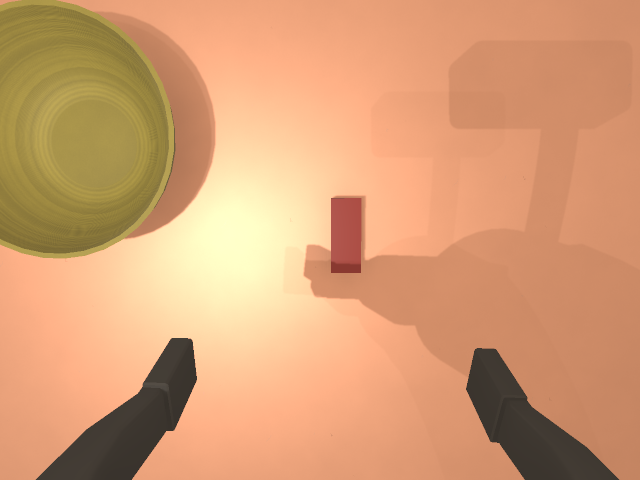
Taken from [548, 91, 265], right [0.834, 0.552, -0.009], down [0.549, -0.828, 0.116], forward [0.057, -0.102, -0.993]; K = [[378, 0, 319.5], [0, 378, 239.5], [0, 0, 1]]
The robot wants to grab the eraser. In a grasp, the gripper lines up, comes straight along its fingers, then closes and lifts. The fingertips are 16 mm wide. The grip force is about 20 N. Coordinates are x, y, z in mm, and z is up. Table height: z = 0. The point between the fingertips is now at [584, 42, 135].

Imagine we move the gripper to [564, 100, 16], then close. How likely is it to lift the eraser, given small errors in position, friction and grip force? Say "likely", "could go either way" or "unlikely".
unlikely

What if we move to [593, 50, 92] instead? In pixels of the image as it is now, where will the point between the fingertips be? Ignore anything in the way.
[355, 320]

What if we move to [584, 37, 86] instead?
[324, 328]
